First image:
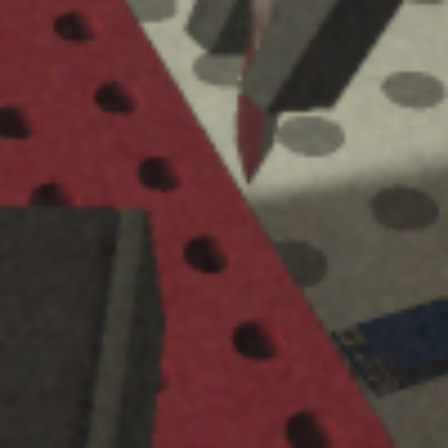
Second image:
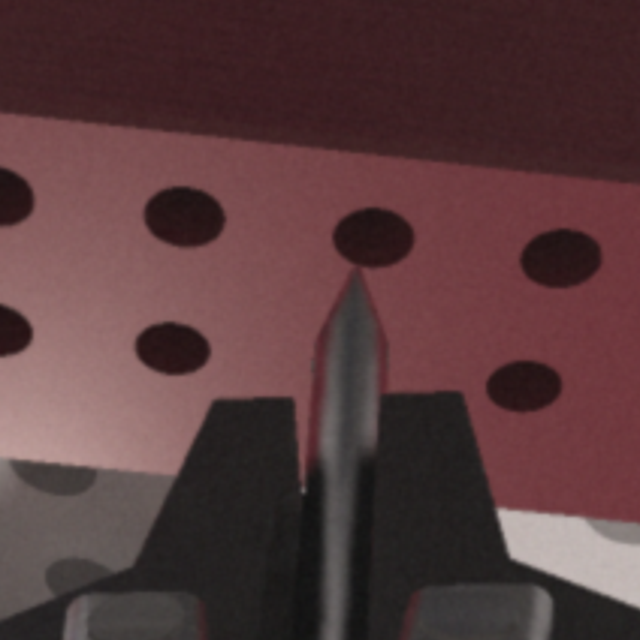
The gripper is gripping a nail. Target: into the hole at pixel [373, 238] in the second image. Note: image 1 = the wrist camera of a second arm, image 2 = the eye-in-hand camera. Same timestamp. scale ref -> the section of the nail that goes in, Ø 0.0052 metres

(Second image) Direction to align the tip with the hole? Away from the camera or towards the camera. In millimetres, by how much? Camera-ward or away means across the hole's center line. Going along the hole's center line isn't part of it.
away, 6 mm

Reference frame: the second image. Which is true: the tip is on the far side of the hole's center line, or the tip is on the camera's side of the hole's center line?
camera's side

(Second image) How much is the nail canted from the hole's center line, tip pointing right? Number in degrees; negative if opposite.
1

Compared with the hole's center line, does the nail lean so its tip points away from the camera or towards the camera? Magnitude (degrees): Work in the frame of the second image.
0 degrees

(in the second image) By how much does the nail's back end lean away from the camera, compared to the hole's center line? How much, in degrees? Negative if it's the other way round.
0

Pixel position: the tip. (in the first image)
x=248, y=181

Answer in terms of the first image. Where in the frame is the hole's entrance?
x=208, y=254

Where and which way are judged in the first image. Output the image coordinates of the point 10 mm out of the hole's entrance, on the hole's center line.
x=215, y=201

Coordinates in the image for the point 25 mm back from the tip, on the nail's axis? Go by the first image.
x=269, y=29

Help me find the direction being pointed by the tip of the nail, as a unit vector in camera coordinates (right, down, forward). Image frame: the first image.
[-0.16, 0.63, 0.76]

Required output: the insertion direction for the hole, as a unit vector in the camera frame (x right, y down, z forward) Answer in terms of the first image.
[-0.17, 0.62, 0.77]

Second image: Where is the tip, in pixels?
x=356, y=270

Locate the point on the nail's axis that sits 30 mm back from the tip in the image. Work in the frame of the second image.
x=336, y=613

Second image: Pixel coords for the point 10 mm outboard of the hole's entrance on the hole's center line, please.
x=372, y=328

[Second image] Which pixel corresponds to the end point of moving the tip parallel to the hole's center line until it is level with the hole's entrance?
x=358, y=182

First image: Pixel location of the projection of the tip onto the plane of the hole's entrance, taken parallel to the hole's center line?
x=240, y=232
